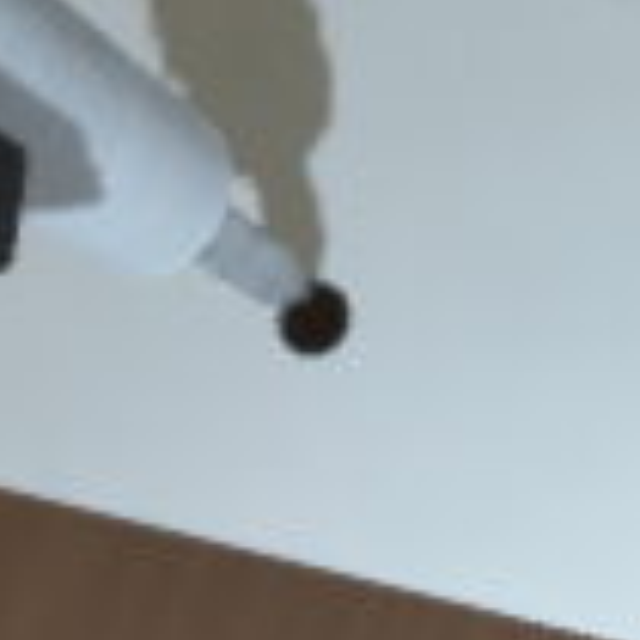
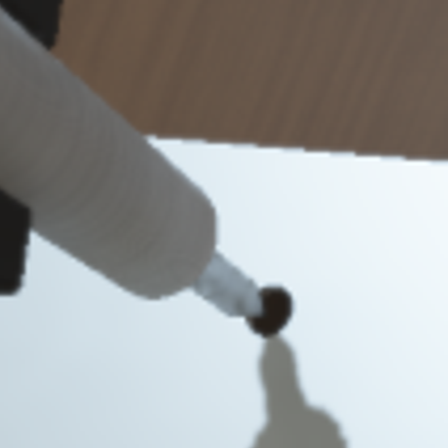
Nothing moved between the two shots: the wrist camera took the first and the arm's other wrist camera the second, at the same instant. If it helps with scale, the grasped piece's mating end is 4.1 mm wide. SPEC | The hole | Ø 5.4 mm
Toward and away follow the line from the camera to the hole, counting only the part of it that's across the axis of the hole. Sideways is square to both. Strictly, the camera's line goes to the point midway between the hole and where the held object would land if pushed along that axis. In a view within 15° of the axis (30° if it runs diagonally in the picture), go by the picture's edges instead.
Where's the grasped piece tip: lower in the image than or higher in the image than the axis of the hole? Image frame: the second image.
lower
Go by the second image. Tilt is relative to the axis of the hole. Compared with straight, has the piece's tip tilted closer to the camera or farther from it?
Farther from the camera.
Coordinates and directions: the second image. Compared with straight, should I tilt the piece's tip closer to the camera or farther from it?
Closer to the camera.
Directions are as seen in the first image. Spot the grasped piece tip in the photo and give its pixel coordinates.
(306, 300)
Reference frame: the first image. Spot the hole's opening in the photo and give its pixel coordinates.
(313, 317)
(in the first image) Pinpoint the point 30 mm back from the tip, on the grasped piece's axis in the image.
(73, 136)
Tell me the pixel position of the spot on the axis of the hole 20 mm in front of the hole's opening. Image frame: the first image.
(206, 241)
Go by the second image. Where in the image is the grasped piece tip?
(262, 315)
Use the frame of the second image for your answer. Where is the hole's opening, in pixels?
(269, 310)
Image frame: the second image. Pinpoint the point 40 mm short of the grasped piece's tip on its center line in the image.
(36, 144)
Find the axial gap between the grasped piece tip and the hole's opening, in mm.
1.3 mm
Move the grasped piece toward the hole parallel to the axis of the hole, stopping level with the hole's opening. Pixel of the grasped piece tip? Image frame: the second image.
(269, 319)
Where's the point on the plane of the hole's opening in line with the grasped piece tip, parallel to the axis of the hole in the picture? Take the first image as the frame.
(312, 304)
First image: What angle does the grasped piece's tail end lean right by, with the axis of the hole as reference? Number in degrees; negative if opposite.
-6
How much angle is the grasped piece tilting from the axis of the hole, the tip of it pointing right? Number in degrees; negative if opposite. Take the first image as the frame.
6
